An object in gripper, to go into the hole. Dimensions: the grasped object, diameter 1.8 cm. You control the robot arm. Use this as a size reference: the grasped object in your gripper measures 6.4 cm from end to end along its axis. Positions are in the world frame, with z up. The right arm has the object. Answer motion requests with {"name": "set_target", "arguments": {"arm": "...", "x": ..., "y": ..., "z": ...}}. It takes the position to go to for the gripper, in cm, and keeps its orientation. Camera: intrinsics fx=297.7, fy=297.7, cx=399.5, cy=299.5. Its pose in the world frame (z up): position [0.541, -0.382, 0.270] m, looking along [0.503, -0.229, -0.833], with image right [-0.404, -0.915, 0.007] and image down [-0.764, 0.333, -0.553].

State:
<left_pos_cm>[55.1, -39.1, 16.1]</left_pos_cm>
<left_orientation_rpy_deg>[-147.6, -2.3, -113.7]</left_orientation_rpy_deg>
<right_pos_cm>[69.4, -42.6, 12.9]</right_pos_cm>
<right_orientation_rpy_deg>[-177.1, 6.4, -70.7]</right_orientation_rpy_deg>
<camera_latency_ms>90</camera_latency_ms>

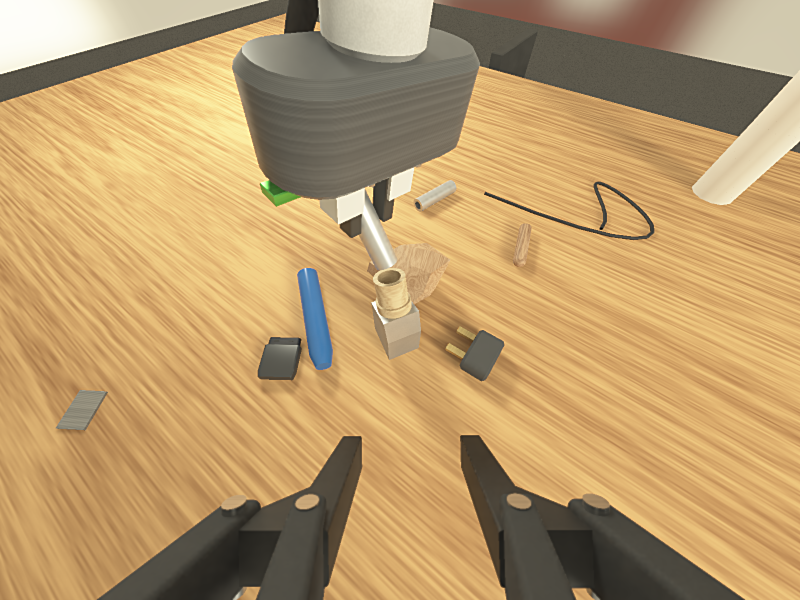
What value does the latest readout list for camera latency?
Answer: 90 ms
